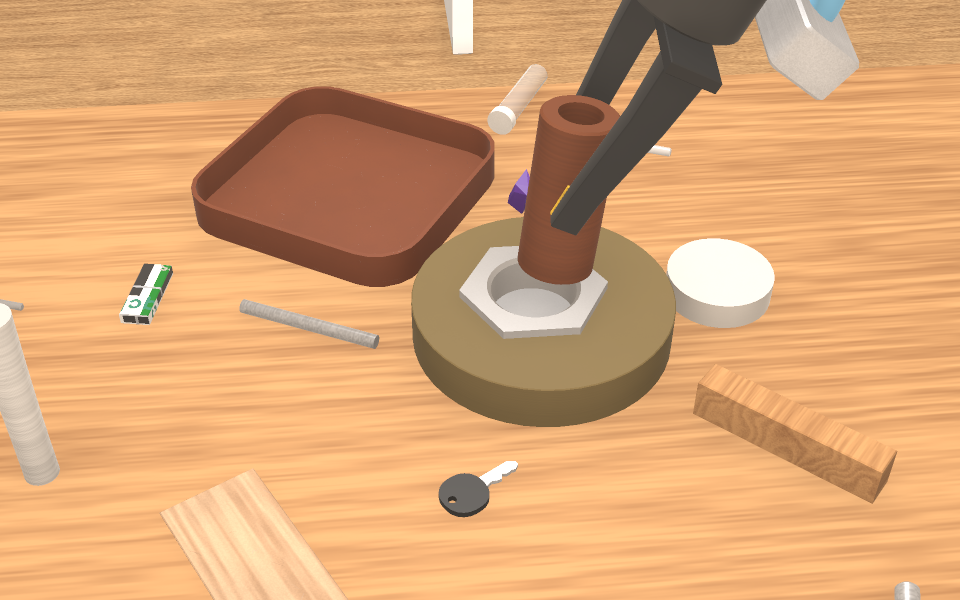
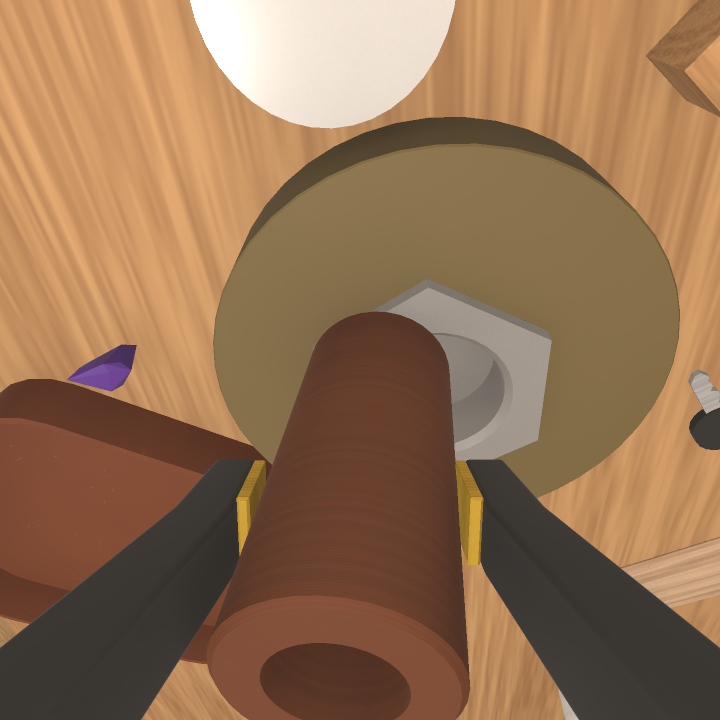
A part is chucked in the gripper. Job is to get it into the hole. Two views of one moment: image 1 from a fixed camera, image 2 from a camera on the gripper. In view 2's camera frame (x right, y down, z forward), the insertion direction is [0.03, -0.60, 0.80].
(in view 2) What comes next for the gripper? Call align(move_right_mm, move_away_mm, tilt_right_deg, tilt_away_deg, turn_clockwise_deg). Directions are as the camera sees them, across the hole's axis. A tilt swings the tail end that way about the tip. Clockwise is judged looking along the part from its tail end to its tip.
align(14.1, 12.5, 4, 6, 0)
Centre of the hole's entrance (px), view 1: [533, 285]
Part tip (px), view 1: [555, 262]
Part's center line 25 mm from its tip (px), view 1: [562, 220]
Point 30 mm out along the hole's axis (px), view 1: [535, 238]
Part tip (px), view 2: [379, 374]
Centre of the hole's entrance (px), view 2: [430, 399]
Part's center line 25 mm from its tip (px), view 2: [371, 431]
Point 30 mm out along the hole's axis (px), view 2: [440, 480]
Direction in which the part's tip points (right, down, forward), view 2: [0.10, -0.51, 0.85]
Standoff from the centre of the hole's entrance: 2.6 mm
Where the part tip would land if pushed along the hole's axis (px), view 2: [378, 368]
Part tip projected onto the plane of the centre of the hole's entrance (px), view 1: [554, 266]
